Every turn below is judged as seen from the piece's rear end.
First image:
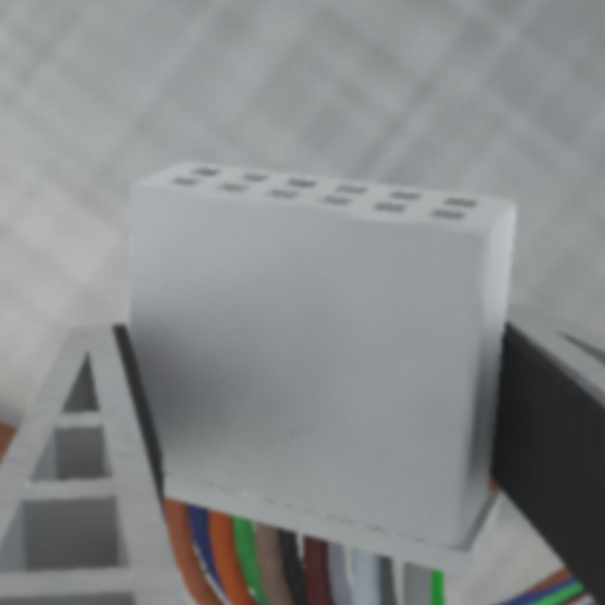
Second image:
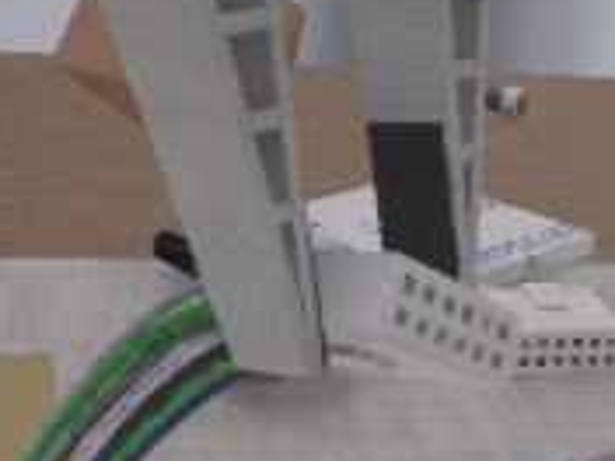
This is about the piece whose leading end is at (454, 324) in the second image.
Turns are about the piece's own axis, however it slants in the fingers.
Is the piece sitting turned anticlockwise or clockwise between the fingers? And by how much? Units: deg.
anticlockwise, 31.7°
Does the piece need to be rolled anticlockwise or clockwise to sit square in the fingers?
clockwise
